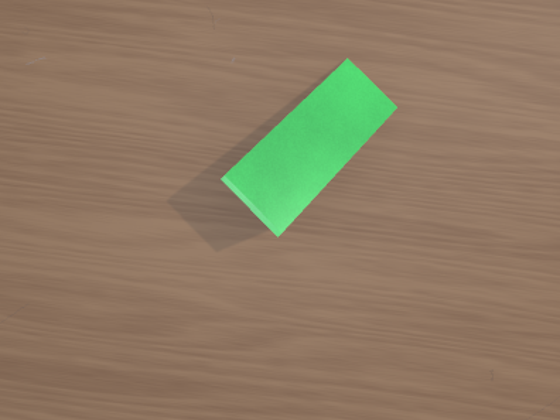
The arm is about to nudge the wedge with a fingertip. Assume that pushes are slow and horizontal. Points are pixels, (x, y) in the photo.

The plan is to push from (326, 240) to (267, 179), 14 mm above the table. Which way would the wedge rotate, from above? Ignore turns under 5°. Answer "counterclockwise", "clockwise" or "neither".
clockwise
